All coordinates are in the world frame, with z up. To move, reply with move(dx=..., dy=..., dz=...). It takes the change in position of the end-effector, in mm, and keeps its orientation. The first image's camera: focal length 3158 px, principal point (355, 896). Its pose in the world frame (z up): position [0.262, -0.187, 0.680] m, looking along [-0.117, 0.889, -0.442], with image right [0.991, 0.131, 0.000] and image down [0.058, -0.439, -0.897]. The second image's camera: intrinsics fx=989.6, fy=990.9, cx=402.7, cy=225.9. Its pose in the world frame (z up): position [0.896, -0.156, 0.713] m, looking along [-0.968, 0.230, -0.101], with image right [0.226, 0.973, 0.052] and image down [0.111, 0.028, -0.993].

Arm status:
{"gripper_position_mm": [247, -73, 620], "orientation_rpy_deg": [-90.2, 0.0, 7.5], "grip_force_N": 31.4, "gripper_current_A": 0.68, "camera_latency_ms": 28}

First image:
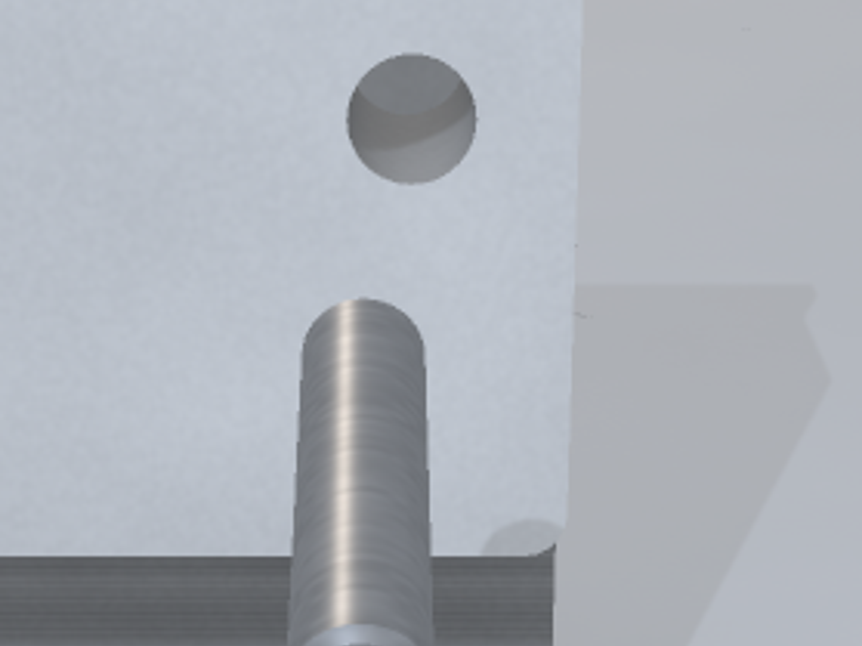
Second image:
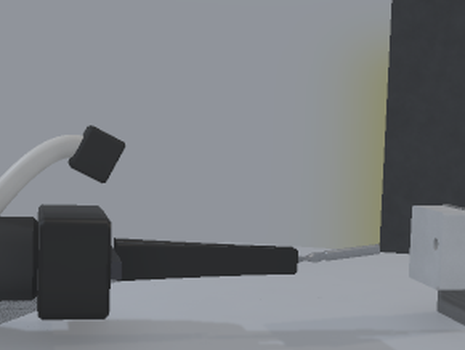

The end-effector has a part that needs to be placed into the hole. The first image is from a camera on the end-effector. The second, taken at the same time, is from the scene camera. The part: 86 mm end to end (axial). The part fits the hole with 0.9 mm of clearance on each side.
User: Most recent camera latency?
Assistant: 28 ms
